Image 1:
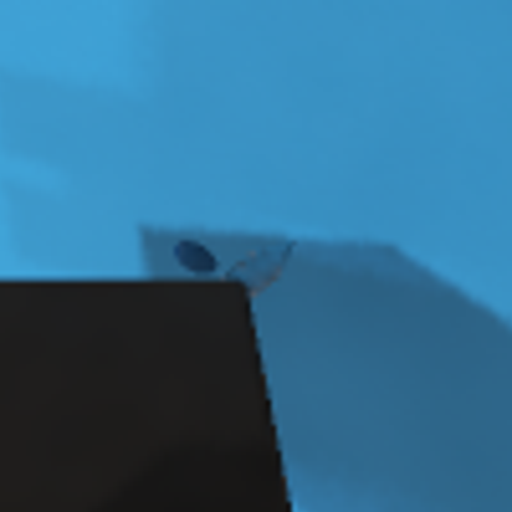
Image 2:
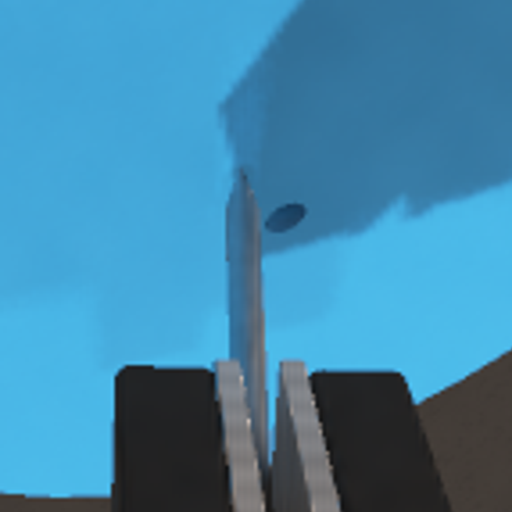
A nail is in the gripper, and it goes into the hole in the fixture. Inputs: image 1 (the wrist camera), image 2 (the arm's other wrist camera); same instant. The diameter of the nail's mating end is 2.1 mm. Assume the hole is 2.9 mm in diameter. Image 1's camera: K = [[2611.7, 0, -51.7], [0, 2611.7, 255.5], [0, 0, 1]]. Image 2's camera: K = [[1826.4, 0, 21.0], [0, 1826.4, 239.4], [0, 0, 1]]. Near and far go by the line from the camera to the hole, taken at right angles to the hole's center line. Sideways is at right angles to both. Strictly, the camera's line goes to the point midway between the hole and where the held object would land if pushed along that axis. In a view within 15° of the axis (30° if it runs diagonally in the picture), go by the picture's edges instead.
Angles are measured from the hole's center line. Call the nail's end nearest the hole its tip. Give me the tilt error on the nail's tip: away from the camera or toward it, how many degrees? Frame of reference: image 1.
Away from the camera, 16°
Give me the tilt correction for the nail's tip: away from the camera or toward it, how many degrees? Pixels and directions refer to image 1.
Toward the camera, 16°
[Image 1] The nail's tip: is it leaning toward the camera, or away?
away
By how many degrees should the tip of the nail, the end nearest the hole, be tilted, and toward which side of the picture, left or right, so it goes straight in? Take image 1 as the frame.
13° to the left
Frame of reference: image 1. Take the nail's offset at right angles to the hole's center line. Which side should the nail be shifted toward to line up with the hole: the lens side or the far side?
the far side
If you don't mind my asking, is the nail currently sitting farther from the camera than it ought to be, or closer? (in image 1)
closer
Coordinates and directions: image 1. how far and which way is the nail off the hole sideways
4.6 mm right
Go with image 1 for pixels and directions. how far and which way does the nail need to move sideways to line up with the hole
4.6 mm left
